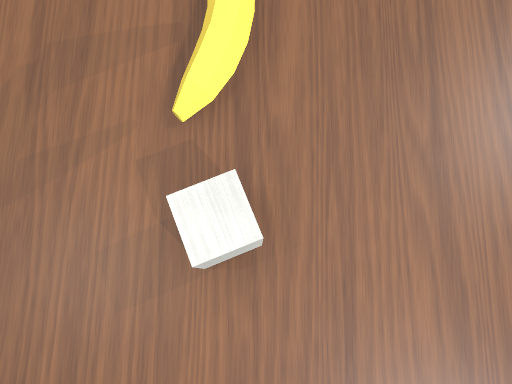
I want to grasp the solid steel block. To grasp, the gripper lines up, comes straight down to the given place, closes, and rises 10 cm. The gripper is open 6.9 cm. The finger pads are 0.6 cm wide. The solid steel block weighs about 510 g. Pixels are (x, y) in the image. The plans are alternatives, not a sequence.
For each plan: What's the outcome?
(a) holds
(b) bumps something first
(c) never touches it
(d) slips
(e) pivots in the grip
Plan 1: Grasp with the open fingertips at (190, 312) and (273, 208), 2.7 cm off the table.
d
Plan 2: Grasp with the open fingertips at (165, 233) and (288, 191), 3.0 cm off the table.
a
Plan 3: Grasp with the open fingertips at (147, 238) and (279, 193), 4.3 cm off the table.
a
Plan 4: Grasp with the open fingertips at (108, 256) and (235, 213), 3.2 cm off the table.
b
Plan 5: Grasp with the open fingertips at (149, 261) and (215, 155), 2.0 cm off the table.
d
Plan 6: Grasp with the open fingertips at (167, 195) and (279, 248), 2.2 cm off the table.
a
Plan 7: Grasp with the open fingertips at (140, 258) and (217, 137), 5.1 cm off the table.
c
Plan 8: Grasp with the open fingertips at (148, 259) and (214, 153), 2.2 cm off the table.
d
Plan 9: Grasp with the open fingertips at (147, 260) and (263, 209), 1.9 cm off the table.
a
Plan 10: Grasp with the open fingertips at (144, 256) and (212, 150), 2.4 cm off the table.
d
